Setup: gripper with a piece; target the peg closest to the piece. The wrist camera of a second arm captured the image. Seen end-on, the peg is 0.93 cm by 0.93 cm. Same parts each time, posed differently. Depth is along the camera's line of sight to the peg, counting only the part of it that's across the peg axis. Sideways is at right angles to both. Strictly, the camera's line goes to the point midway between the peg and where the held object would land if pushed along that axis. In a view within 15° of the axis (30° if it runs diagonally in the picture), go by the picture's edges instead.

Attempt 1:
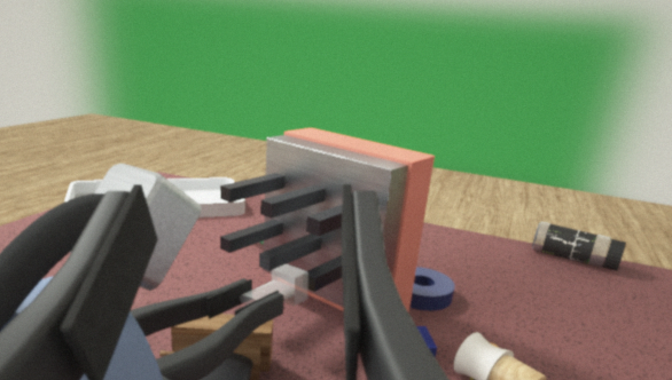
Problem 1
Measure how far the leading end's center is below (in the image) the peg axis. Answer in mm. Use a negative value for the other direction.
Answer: -3.6

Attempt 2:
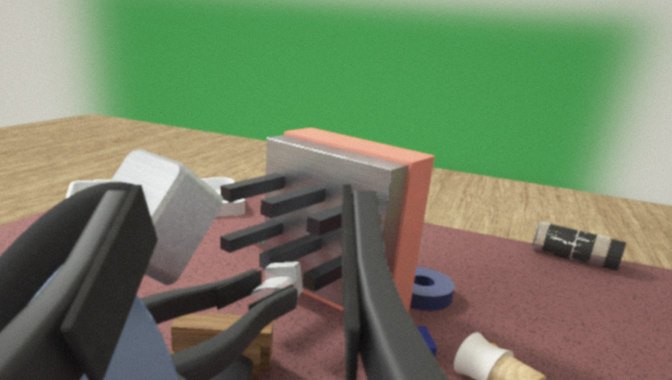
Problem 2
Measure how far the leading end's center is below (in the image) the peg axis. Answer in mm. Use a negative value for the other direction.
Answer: -7.9

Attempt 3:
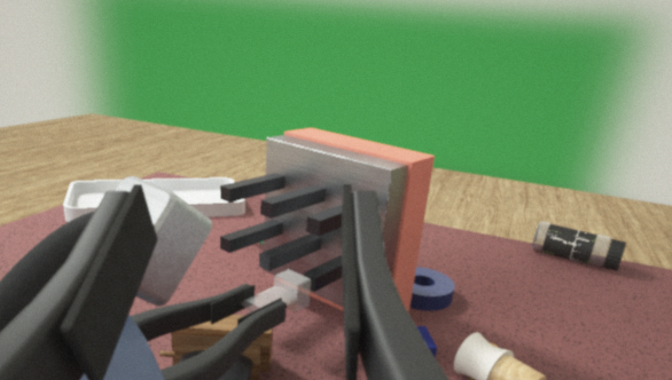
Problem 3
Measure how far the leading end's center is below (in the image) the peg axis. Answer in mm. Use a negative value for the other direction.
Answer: 0.0

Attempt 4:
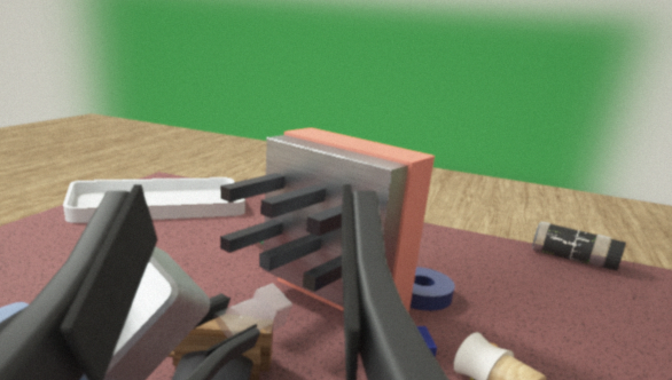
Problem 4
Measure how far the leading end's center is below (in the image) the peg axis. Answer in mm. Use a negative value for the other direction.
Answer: 3.4

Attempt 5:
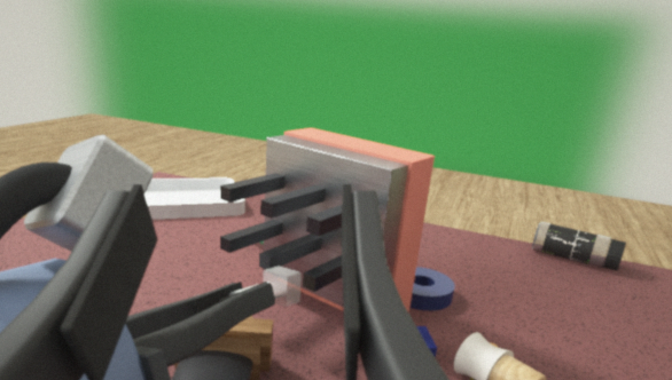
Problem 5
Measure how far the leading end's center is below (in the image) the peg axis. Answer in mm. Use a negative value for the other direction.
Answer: -4.2

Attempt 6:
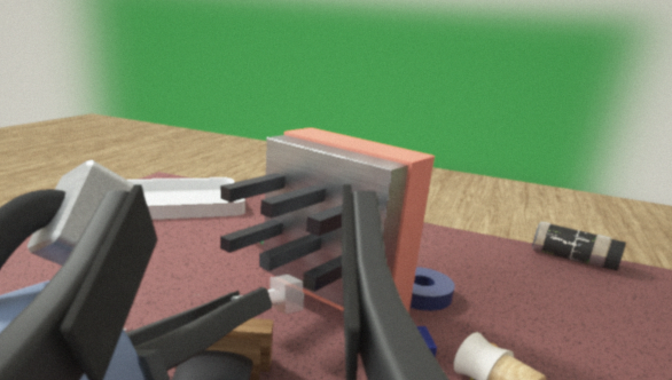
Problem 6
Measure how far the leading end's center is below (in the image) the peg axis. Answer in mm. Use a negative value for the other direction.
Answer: 1.7
